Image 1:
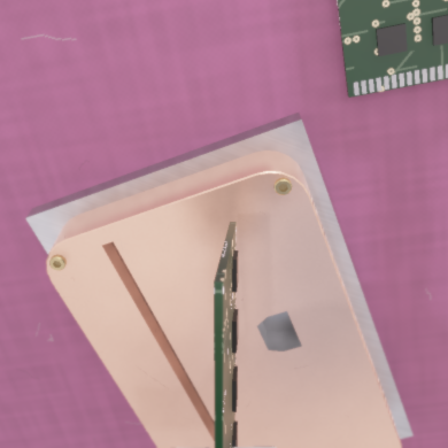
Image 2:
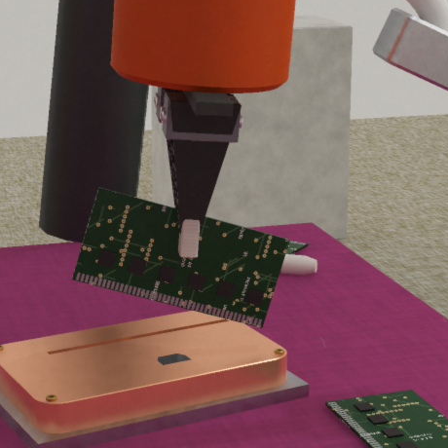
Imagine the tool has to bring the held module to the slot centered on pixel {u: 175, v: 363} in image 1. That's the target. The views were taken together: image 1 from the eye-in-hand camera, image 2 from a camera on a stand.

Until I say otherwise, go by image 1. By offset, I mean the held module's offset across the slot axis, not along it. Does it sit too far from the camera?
No.

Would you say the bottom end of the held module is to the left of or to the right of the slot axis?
right

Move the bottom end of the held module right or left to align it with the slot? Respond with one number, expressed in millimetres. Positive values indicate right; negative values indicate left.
-16.4

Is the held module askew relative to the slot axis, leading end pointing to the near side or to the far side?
far side

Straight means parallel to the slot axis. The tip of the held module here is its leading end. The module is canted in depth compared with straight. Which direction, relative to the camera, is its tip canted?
Away from the camera

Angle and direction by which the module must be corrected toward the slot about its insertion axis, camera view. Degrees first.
21° counterclockwise

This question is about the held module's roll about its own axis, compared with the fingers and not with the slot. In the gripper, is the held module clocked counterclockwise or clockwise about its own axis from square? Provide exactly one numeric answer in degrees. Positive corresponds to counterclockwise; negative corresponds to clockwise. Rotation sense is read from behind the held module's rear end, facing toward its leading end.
-1

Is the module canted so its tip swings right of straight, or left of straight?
Right
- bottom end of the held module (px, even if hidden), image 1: (232, 392)
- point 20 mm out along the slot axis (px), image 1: (168, 420)
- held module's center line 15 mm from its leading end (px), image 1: (228, 428)
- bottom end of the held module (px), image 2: (168, 304)
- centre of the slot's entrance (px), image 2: (141, 336)
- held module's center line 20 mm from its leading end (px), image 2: (181, 262)
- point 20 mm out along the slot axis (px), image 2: (140, 295)
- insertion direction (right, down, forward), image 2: [-0.01, 0.97, 0.25]
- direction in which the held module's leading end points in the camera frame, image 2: [-0.30, 0.95, 0.13]
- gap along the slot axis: 21.2 mm
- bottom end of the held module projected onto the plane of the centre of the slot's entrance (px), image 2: (168, 347)
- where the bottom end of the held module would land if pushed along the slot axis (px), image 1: (232, 334)

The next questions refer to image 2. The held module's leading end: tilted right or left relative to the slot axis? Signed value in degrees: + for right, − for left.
-17

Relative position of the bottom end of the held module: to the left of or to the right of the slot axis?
right
